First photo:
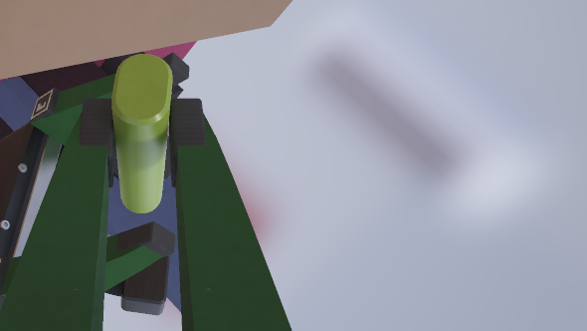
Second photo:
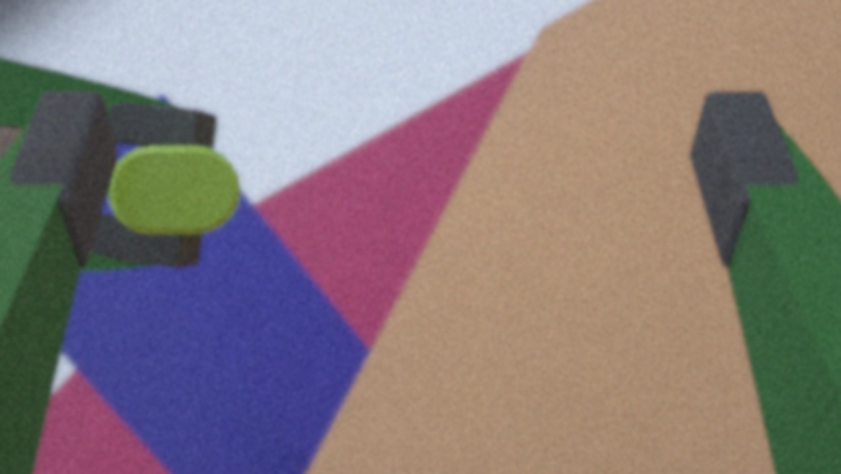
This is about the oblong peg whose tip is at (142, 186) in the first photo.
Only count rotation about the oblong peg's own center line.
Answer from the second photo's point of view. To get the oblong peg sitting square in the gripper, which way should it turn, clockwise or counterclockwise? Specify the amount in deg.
Clockwise, 7°

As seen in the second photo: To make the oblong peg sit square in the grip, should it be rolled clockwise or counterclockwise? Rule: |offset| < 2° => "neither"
Clockwise

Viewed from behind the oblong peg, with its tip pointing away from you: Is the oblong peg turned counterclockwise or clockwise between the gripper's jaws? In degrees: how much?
Clockwise, 7°

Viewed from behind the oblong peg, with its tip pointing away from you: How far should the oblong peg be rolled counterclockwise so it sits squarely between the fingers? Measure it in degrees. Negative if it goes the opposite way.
7
